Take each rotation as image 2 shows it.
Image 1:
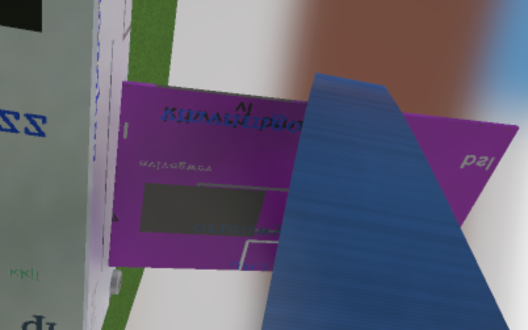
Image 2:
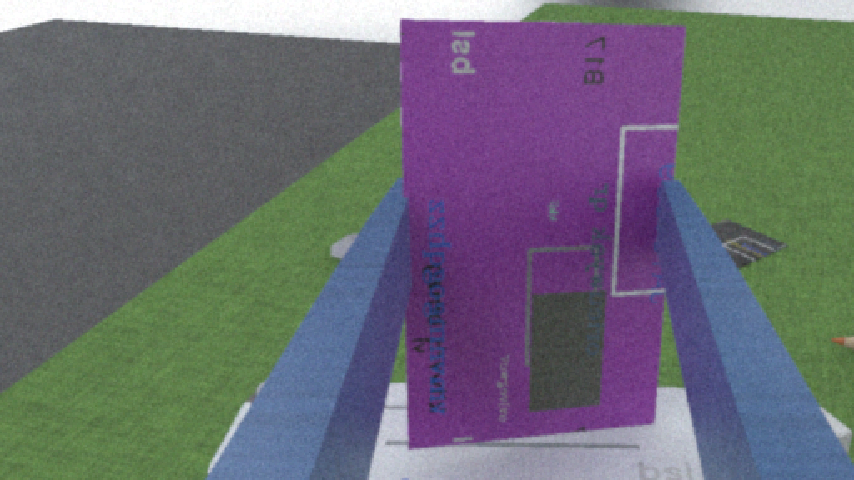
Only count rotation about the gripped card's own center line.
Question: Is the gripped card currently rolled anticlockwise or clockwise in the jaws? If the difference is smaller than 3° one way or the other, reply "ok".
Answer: anticlockwise

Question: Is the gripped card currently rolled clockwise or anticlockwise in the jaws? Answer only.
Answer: anticlockwise

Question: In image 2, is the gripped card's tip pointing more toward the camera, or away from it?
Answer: away
